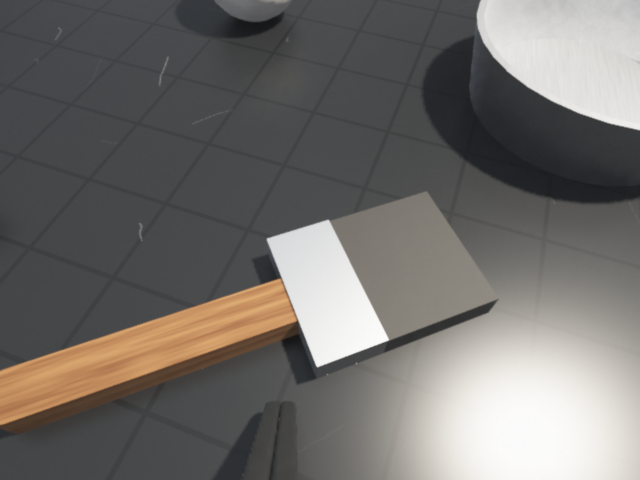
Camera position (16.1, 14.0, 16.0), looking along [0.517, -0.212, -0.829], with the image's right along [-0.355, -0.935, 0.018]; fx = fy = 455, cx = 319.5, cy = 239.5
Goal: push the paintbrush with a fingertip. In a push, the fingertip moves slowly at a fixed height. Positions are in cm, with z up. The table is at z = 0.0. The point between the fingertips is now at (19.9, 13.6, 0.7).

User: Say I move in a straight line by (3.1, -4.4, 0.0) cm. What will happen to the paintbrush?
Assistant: It slides, and turns counterclockwise by about 20° (seen from above).

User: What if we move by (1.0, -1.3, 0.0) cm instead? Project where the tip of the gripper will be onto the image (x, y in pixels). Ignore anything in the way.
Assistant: (309, 364)

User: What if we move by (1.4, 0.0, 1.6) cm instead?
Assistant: (264, 350)

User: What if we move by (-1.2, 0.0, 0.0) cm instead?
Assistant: (292, 444)
